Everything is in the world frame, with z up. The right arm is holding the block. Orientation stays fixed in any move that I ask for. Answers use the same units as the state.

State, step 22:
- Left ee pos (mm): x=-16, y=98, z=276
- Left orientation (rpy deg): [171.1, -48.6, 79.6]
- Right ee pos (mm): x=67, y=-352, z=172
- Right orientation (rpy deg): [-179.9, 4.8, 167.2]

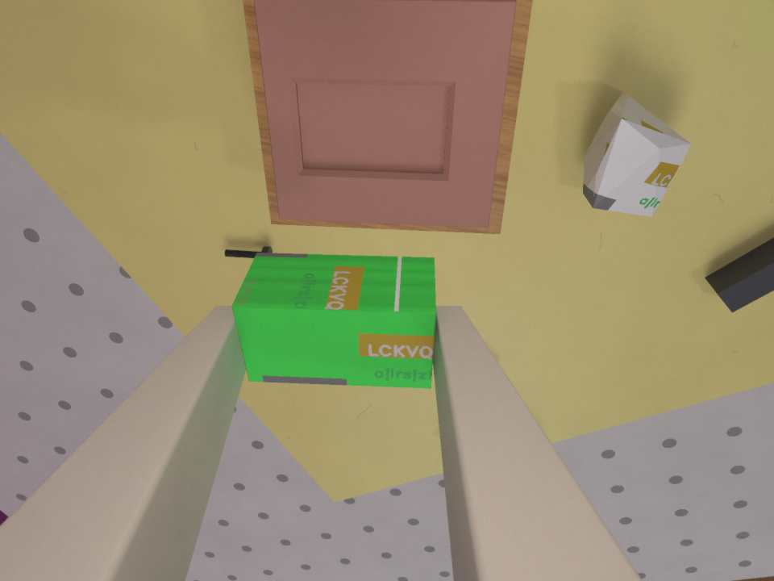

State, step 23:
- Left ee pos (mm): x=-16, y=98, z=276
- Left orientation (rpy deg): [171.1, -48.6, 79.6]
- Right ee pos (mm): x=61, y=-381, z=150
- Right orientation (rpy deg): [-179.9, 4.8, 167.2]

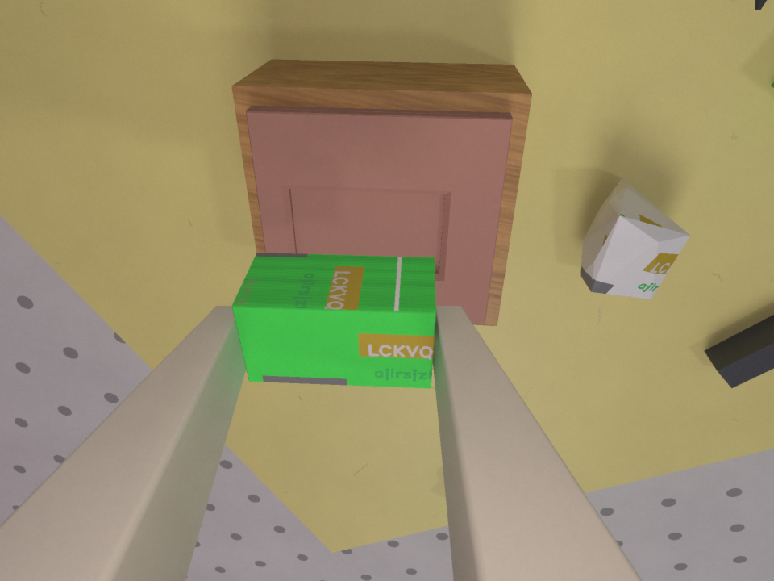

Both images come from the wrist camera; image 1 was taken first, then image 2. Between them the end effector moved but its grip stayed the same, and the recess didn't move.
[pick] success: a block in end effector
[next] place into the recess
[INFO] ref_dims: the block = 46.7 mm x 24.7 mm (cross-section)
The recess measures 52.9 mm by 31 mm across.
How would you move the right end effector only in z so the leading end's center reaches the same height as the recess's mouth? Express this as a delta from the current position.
x=0, y=0, z=-44

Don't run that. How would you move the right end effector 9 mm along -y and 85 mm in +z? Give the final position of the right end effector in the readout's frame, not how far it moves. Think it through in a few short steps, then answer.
Now at x=61, y=-381, z=150
Move by x=0, y=-9, z=85
x: 61 + 0 = 61
y: -381 - 9 = -390
z: 150 + 85 = 235
Answer: x=61, y=-390, z=235
